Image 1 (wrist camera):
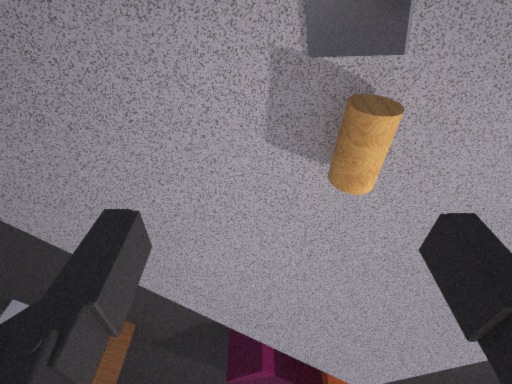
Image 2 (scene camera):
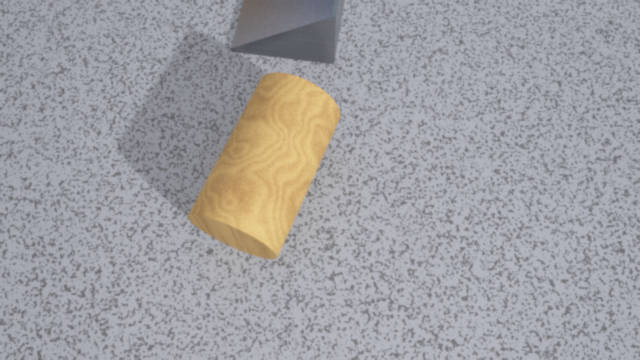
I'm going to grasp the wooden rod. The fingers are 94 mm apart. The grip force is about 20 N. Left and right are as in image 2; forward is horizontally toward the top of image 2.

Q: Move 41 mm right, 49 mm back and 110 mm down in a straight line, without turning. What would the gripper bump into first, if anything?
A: Nothing
